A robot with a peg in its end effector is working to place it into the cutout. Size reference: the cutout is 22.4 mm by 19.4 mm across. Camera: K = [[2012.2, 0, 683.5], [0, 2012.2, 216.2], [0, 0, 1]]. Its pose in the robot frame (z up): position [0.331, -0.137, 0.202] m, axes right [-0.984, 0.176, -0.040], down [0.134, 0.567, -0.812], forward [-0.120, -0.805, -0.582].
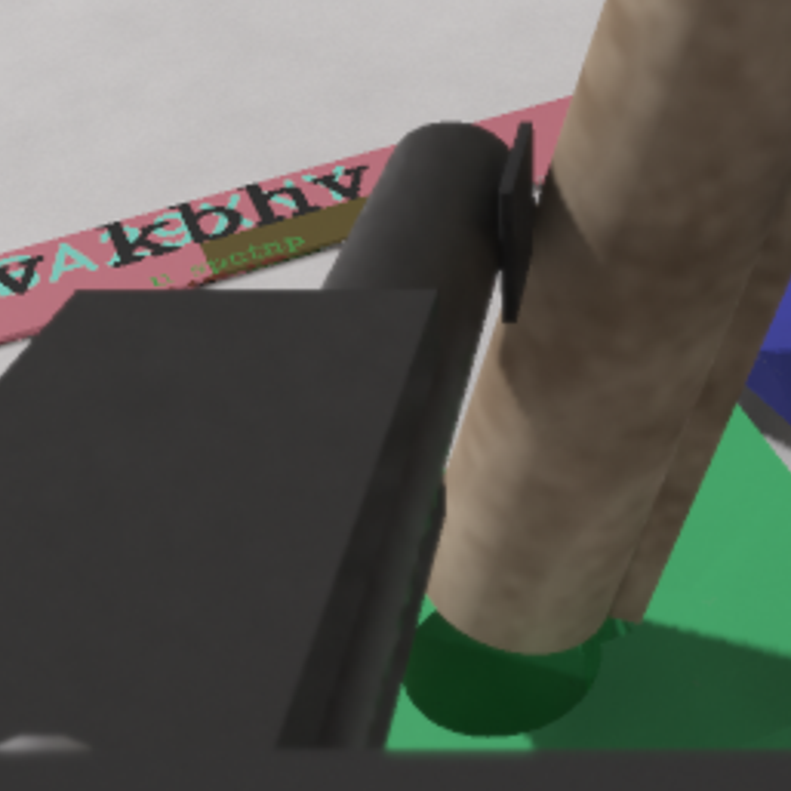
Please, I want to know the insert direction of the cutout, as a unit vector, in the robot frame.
[0.00, 0.00, -1.00]
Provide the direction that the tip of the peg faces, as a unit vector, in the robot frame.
[0.34, -0.05, -0.94]
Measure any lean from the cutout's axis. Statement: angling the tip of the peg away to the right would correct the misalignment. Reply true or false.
true
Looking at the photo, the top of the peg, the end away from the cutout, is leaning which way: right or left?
right
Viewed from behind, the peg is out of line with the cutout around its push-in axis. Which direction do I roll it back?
Counterclockwise
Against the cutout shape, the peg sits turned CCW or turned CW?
CW
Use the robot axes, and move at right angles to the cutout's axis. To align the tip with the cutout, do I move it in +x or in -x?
+x
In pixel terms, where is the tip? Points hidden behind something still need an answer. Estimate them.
(512, 583)
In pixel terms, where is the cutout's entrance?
(501, 658)
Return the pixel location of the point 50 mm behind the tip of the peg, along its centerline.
(672, 161)
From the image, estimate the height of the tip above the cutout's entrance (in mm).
10 mm
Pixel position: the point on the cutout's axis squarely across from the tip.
(491, 586)
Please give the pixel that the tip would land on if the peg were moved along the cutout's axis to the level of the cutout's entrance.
(521, 655)
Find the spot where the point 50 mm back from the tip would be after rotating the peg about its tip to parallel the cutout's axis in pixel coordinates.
(456, 140)
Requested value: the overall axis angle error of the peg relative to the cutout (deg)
20°
